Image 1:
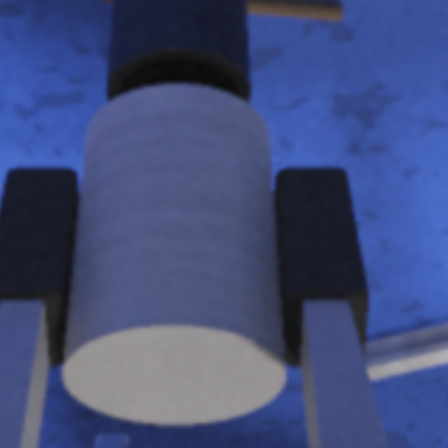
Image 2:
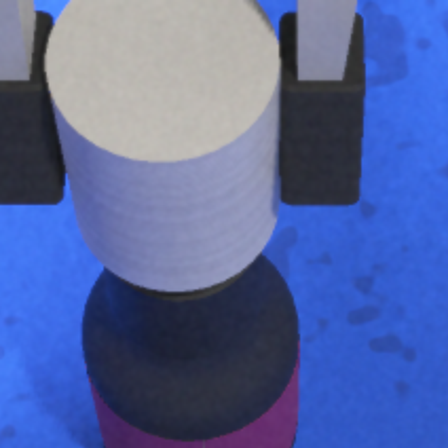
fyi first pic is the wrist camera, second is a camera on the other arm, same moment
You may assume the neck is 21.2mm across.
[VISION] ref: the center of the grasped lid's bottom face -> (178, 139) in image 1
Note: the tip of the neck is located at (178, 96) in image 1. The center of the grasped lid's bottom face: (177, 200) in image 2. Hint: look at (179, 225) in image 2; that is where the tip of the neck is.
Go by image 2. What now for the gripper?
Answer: It's lined up and straight, so guide it straight on.
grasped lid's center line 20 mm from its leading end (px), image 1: (175, 285)
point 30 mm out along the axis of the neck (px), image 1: (175, 312)
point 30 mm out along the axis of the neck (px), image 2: (166, 94)
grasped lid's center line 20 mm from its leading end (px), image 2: (168, 112)
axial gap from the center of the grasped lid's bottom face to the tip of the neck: 6.7 mm
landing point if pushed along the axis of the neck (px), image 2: (179, 226)
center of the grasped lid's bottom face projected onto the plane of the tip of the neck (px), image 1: (178, 97)
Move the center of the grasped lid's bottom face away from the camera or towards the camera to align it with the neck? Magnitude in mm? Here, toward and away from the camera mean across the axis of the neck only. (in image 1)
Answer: 0.2 mm towards
